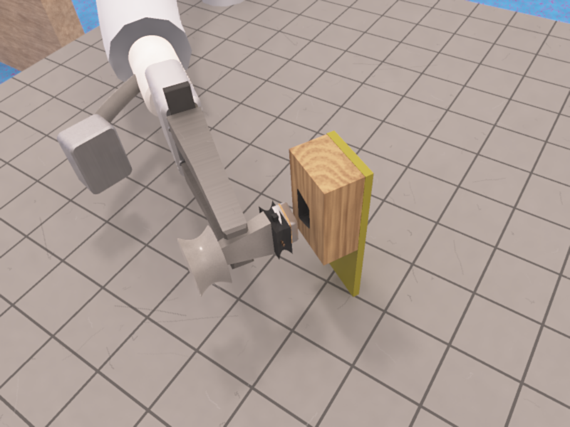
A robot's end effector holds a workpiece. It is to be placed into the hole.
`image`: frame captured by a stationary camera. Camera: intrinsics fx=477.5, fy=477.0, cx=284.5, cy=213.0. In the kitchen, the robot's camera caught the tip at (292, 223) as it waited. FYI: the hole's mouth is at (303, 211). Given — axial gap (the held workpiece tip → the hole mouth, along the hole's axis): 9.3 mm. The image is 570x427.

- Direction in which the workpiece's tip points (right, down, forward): [0.89, -0.38, 0.26]
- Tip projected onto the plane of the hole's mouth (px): (305, 217)
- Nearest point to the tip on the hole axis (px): (290, 216)

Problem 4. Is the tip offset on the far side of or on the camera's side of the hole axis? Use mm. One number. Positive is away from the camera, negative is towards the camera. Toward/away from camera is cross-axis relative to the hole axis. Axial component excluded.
2.2

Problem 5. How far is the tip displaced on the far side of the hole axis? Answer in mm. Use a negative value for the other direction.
2.2

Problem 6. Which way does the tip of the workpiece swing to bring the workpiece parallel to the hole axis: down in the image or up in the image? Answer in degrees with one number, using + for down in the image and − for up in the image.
0

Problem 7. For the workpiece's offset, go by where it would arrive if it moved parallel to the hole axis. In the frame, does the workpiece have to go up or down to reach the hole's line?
It has to go up in the frame.

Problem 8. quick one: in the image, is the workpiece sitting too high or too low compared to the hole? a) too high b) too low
b
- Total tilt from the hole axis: 0°
